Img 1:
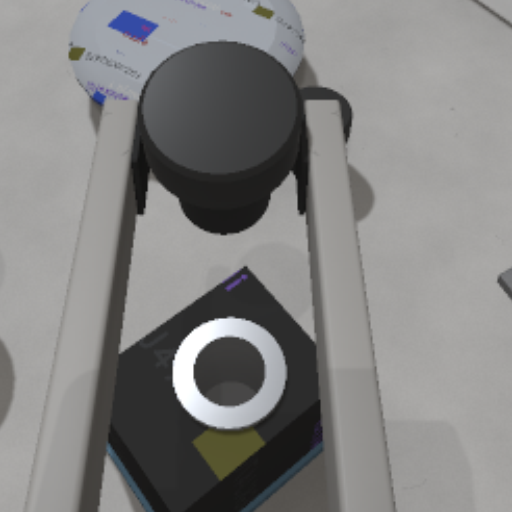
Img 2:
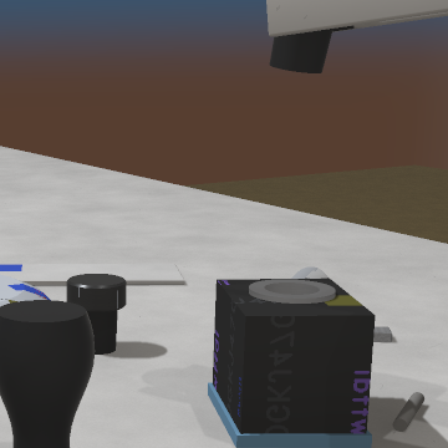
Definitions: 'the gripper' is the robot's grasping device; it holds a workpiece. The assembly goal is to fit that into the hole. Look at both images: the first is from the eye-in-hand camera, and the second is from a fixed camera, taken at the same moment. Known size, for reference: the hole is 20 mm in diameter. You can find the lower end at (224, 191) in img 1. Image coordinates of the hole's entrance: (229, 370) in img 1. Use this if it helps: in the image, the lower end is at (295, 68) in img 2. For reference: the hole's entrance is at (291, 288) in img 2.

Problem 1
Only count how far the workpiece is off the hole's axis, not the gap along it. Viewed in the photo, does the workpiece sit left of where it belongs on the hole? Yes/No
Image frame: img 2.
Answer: Yes

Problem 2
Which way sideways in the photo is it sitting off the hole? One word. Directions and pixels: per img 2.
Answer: left

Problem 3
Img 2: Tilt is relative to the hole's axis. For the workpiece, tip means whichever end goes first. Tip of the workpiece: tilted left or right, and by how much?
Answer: Left by 8.8°

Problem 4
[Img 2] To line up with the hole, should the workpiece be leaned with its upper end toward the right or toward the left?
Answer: Its upper end should be leaned toward the left.

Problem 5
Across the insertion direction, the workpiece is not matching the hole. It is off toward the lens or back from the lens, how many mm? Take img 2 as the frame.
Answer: Back from the lens, 1.4 mm.

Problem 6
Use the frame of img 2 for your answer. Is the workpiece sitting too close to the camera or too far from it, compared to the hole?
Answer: Too far

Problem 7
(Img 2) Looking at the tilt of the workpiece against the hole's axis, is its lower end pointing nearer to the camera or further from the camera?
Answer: further

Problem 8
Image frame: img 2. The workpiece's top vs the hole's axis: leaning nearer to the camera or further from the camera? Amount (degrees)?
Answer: 4.2° nearer
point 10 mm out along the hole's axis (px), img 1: (228, 355)
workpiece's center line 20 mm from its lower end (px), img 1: (221, 143)
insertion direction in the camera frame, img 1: [0.00, 0.66, 0.75]
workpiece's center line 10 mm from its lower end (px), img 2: (301, 40)
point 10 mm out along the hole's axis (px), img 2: (293, 262)
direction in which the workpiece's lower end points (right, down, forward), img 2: [-0.10, 0.93, 0.35]
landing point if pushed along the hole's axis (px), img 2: (284, 287)
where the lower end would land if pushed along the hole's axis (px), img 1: (229, 359)
